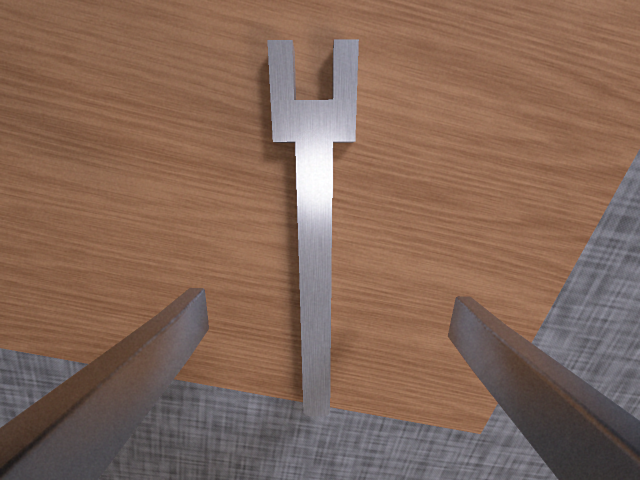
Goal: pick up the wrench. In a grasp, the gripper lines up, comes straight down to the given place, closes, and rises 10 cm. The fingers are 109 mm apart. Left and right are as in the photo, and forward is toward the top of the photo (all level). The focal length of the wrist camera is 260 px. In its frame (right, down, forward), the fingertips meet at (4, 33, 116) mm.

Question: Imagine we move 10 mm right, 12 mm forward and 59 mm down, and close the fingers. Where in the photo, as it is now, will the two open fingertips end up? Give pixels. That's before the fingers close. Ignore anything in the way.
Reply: (259, 243) and (426, 249)

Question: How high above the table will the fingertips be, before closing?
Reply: 7 mm

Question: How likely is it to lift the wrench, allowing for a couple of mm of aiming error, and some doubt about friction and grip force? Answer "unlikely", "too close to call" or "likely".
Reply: likely
